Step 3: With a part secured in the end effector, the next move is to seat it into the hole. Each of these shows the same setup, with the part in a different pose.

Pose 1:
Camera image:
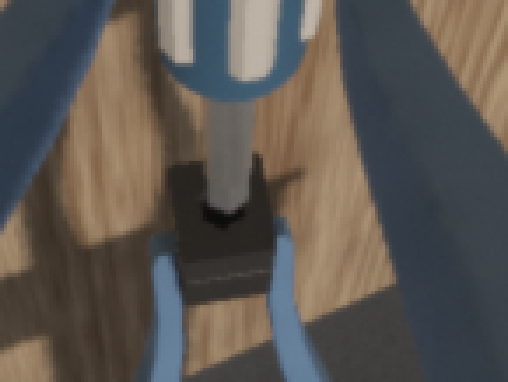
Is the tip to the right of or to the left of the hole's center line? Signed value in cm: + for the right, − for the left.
0.07
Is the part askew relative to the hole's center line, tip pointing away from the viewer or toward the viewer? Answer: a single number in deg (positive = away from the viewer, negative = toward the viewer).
0.0
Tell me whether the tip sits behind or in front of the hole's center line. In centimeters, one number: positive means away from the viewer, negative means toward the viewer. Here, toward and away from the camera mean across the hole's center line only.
-0.39
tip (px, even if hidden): (226, 192)
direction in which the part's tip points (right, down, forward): [-0.05, 0.58, 0.81]

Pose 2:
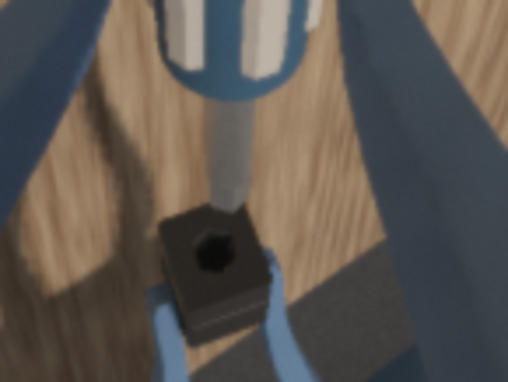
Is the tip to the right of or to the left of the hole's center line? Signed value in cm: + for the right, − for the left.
0.16
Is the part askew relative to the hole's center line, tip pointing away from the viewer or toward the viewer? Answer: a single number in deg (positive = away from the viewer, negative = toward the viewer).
-0.2
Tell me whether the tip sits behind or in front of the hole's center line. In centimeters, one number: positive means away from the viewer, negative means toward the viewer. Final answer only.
-0.12
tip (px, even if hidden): (226, 192)
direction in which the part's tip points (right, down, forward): [-0.05, 0.58, 0.81]

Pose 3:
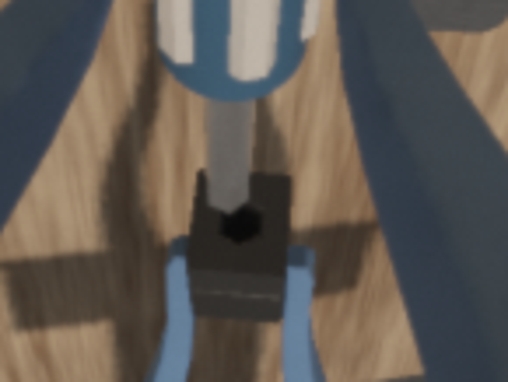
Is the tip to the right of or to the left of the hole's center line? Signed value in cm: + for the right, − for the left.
-0.20
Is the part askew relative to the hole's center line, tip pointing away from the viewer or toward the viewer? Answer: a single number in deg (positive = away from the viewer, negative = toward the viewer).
1.5
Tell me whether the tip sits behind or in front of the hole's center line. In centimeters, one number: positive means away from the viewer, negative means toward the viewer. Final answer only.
-0.02
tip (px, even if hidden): (227, 192)
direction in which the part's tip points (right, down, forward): [-0.05, 0.58, 0.81]

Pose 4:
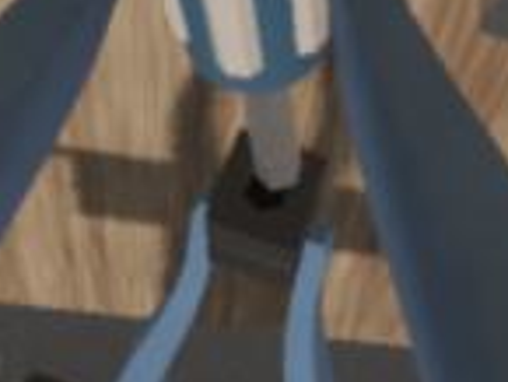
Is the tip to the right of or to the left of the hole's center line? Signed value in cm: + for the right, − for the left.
0.17
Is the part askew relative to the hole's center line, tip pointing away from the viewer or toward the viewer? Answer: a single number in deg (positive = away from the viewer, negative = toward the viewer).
0.5
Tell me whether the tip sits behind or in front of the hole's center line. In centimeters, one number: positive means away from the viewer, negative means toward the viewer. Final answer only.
-0.19
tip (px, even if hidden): (279, 170)
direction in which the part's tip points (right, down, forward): [0.06, 0.54, 0.84]

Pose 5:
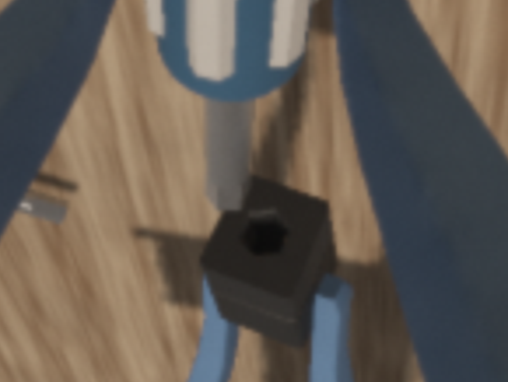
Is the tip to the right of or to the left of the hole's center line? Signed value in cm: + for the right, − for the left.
-0.39
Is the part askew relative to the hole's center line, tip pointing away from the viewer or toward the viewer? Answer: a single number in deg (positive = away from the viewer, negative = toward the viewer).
5.5
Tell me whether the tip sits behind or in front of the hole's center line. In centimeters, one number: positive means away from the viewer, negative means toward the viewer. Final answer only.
0.36
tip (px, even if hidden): (226, 192)
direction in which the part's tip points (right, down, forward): [-0.05, 0.58, 0.81]

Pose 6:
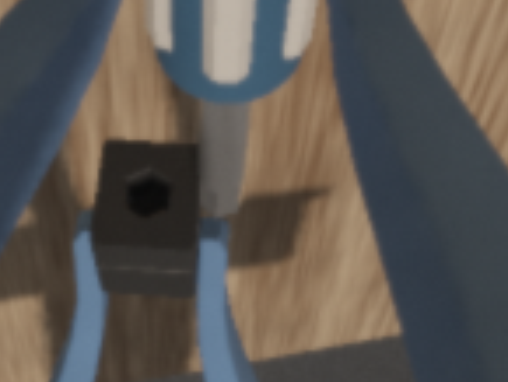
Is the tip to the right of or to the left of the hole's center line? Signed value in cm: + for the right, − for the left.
1.10
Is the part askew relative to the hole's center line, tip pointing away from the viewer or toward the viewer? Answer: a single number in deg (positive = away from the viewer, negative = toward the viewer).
-0.6
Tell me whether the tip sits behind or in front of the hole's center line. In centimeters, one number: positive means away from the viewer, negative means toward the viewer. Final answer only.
-0.23
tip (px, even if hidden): (220, 198)
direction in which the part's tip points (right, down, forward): [-0.06, 0.59, 0.81]

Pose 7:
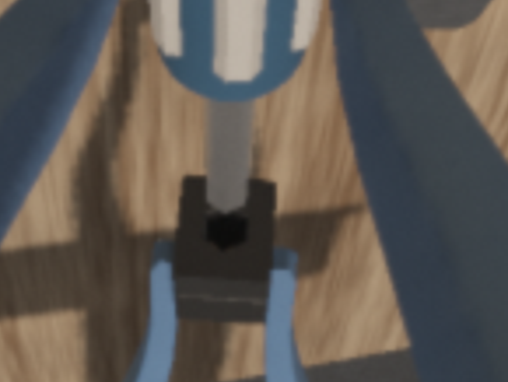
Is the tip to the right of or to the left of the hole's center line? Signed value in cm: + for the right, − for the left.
0.00
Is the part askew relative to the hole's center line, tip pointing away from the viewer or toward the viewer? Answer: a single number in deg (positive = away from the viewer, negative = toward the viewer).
0.0
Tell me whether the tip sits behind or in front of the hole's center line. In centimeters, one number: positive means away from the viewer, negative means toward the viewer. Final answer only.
0.00
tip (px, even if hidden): (226, 192)
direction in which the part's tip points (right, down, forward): [-0.05, 0.58, 0.81]

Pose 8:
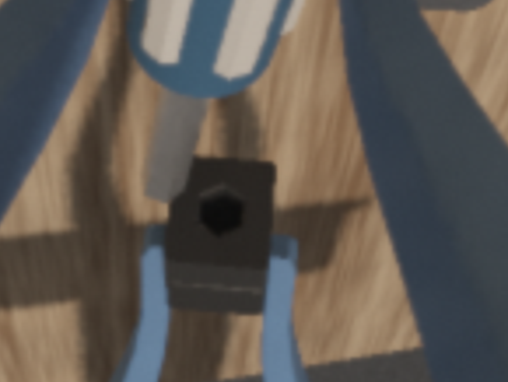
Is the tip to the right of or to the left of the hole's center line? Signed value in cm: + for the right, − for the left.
-0.89
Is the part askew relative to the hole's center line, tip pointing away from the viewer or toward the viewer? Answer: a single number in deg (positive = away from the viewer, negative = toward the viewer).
1.3
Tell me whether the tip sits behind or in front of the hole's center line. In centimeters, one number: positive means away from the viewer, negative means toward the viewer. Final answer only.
0.42
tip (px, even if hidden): (161, 183)
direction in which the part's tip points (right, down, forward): [-0.18, 0.56, 0.81]
